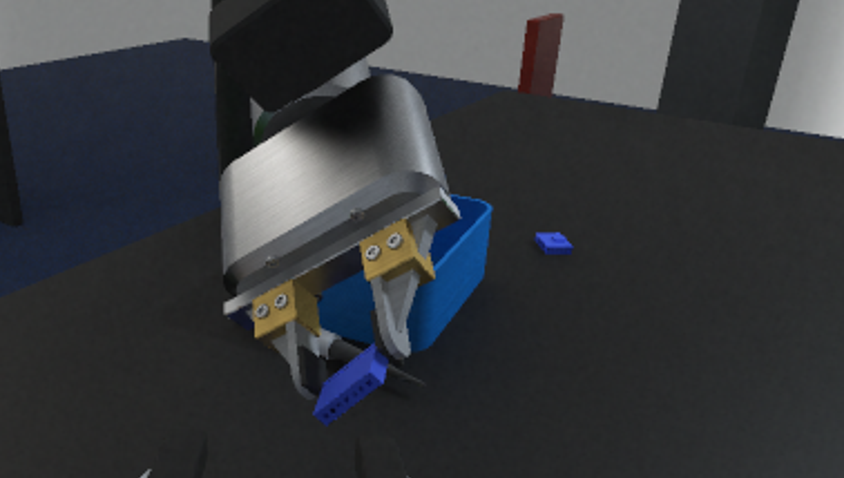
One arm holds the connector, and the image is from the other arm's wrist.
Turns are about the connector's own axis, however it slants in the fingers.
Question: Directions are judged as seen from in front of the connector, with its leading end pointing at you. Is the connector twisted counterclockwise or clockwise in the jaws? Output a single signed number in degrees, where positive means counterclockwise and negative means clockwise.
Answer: 12.5

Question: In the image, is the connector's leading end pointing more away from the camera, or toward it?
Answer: toward
